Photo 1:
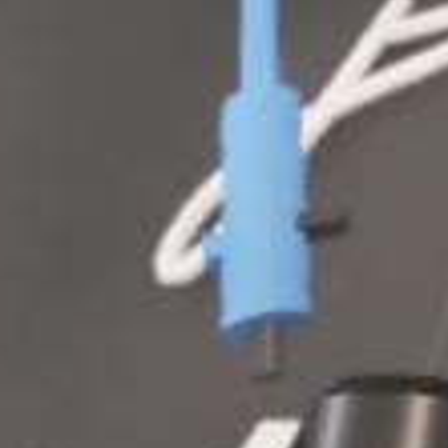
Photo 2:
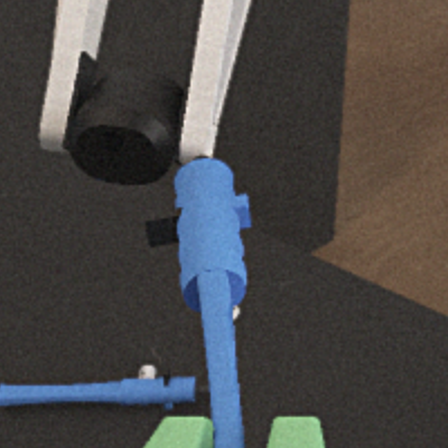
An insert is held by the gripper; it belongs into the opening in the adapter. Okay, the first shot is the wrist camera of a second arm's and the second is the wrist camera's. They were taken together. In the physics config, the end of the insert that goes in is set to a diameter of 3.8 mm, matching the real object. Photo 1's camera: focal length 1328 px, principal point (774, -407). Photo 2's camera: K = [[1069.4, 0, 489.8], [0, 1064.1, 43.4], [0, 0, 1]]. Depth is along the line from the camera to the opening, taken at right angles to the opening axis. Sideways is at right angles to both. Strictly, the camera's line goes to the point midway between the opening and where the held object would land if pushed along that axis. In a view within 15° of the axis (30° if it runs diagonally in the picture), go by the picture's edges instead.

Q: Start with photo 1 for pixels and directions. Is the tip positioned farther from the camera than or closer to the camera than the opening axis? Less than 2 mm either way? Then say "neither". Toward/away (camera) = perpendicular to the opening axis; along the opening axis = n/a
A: farther
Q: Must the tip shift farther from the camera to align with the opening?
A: no
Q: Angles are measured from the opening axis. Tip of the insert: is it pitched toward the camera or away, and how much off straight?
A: Toward, 6°
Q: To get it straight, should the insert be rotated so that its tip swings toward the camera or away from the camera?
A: Away from the camera
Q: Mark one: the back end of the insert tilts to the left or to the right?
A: left
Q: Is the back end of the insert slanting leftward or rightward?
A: It slants leftward.
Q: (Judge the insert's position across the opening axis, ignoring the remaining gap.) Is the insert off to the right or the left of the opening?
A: It's off to the left.
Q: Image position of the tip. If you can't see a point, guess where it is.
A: (267, 377)
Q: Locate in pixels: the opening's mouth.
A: (403, 381)
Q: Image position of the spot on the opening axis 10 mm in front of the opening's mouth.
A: (419, 284)
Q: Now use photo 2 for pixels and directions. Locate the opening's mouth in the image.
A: (111, 141)
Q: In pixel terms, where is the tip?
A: (202, 163)
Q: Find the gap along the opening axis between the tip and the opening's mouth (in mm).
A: 0.7
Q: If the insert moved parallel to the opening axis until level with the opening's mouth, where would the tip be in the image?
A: (203, 161)
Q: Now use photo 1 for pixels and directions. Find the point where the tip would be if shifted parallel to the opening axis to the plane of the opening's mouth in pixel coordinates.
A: (266, 383)
